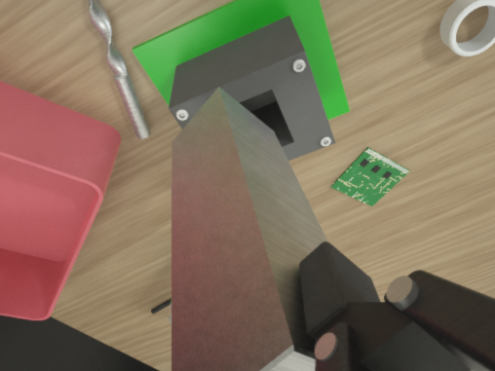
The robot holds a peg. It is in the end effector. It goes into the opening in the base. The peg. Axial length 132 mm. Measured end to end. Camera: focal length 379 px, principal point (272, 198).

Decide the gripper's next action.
Tilt the peg's tail end 6° to the left and 7° further from the camera, pivoting on its tip. Twist it 23° clockwise, as seen from its tail end. Shift the peg 16.0 mm to the right and 18.4 mm further from the camera. Then slide it straight in.
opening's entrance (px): (253, 129)
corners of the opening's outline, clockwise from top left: (208, 115), (272, 89), (294, 142), (237, 163)
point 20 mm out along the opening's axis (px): (256, 149)
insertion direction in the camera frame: [-0.11, -0.68, 0.73]
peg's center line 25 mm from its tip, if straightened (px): (224, 167)
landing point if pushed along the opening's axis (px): (222, 102)
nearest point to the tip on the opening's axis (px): (258, 163)
